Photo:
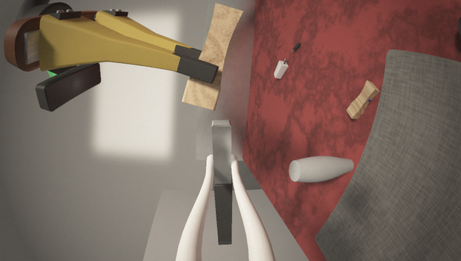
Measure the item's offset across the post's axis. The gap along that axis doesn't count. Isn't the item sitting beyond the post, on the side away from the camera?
No

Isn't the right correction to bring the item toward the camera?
No

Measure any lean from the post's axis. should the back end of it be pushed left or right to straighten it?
left

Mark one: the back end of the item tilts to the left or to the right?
right

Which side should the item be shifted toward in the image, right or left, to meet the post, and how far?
Right, 12.7 mm

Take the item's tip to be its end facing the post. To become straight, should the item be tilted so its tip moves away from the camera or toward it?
It should be tilted so its tip moves away from the camera.

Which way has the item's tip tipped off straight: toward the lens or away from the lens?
Toward the lens, by 11°.

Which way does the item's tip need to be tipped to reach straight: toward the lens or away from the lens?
Away from the lens, by 11°.
